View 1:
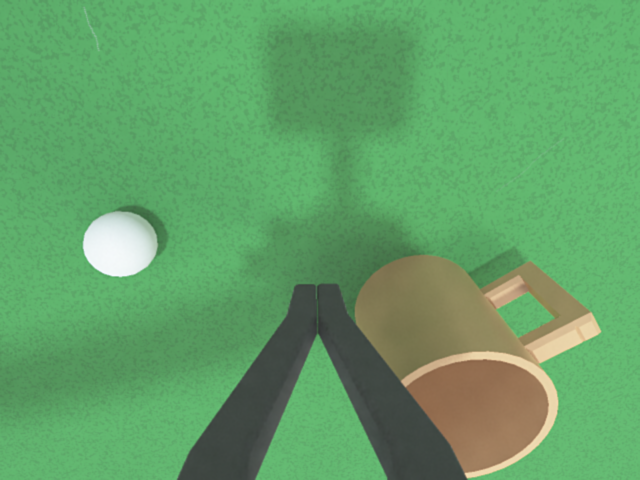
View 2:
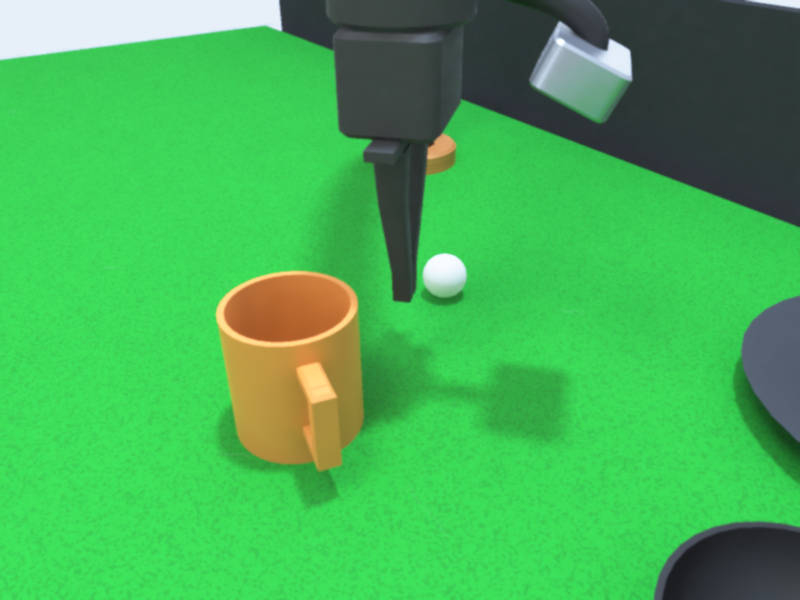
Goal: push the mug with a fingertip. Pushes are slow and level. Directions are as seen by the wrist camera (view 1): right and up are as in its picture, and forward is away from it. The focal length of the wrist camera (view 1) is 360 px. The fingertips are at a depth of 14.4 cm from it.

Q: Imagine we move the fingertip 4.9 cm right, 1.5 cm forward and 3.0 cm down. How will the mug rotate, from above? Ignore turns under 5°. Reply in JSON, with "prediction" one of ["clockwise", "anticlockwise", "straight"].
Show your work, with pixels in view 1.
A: The push goes from (316, 295) to (428, 358).
In view 1, it goes mostly right.
The center of mass is at (442, 341). Projected to the push's height, it's at (459, 375).
The push's line passes through the center of mass.
Pushing right, through the center of mass, slides it with almost no turn.
Answer: {"prediction": "straight"}
